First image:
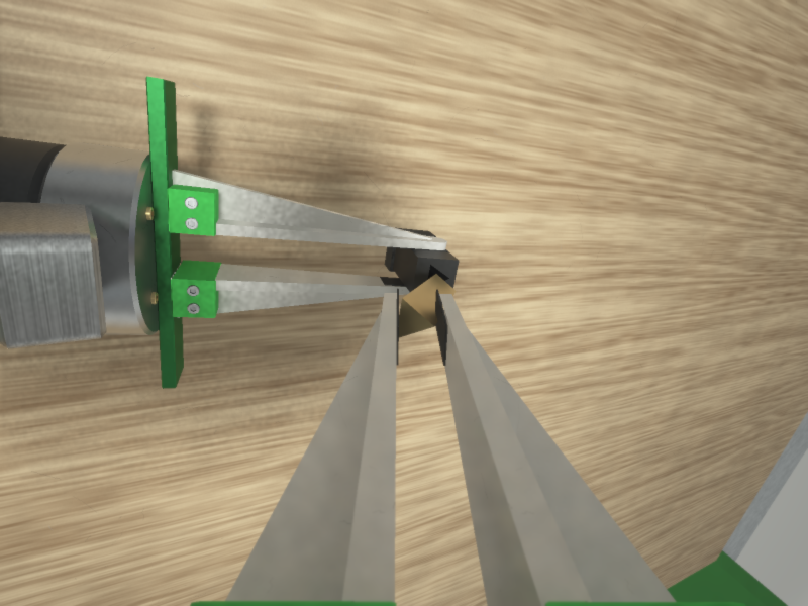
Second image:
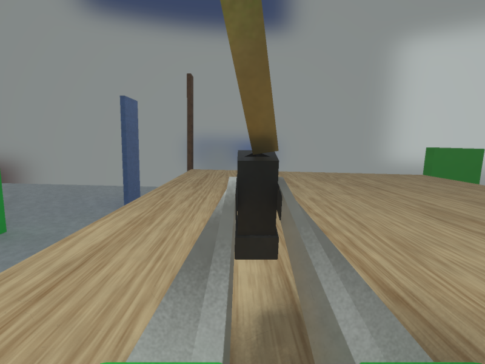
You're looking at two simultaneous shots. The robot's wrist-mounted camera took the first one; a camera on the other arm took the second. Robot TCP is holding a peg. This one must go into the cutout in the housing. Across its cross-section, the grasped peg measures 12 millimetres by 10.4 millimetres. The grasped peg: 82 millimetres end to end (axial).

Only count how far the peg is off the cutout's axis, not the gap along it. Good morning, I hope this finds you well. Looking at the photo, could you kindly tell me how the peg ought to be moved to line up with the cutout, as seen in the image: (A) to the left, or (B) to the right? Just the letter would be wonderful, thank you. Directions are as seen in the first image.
A

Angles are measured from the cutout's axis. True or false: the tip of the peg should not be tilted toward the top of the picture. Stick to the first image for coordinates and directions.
False

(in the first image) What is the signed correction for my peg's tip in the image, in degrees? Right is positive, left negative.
-25°

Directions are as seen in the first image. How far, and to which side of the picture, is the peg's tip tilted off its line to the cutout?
25° to the right

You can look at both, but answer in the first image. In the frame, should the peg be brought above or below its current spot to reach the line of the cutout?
Above
